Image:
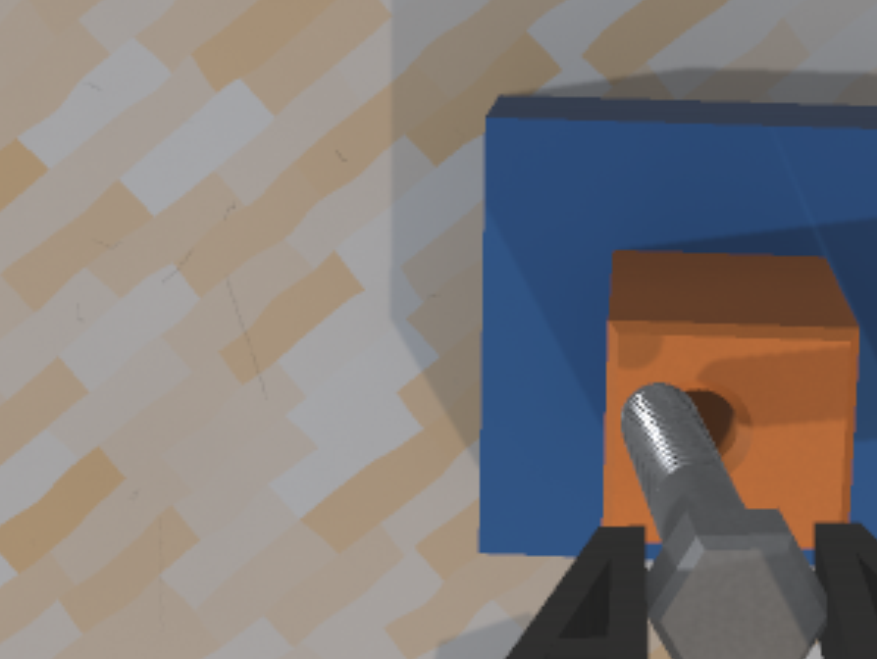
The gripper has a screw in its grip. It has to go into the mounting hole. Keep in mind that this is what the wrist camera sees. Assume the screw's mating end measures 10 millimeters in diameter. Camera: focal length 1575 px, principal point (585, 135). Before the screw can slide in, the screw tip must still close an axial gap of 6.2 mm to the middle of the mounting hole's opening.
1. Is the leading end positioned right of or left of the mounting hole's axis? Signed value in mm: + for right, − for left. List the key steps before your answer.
Leading end at (657, 418), mounting hole at (698, 431)
Gap along the axis ≈ 6.2 mm
Pushed straight in, it lands at (656, 402)
Its miss has a component of 39.7 px left
Scale that way ≈ 7.63 px/mm
Offset = 39.7 / 7.63 = 5.2 mm
Answer: -5.2
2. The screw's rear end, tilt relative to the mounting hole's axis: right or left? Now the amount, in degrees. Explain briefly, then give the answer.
Leading end at (657, 418)
50 mm back along its center line: (733, 593)
If it were straight, that would be at (663, 595)
The difference has a component of 69.8 px right
At about 10.44 px/mm, that's 69.8 / 10.44 = 6.7 mm
Its rear end leans asin(6.7 / 50) = 8° that way, so its leading end points left
Answer: 8° right
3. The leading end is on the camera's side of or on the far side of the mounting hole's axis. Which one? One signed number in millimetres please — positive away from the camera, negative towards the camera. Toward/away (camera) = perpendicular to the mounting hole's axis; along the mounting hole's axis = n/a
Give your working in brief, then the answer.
Leading end at (657, 418), mounting hole at (698, 431)
Gap along the axis ≈ 6.2 mm
Pushed straight in, it lands at (656, 402)
Its miss has a component of 32.1 px towards the camera
Scale that way ≈ 7.3 px/mm
Offset = 32.1 / 7.3 = 4.4 mm
Answer: -4.4
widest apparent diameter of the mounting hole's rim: 80 px
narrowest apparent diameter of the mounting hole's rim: 75 px
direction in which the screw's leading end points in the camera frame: [-0.10, -0.16, 0.98]
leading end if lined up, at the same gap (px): (700, 448)
